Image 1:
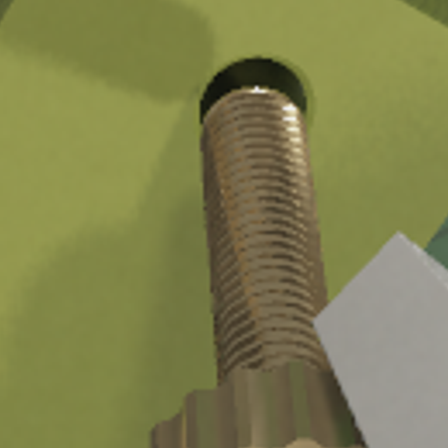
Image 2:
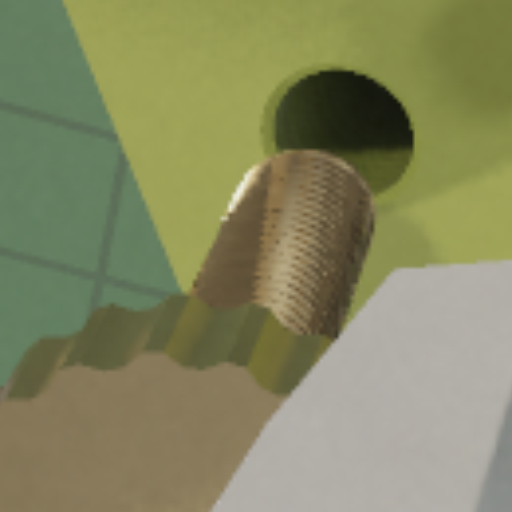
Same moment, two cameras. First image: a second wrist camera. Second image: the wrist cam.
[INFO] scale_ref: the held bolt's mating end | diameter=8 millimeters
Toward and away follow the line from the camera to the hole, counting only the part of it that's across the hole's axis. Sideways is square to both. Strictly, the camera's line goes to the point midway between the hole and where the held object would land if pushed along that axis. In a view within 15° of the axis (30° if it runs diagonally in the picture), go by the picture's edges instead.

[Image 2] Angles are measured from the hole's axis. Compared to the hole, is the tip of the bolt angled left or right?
Left.
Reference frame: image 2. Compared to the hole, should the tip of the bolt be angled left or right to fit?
Right.
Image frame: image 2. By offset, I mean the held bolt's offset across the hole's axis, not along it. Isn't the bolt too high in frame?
No
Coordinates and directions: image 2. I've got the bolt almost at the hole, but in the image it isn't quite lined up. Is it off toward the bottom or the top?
bottom
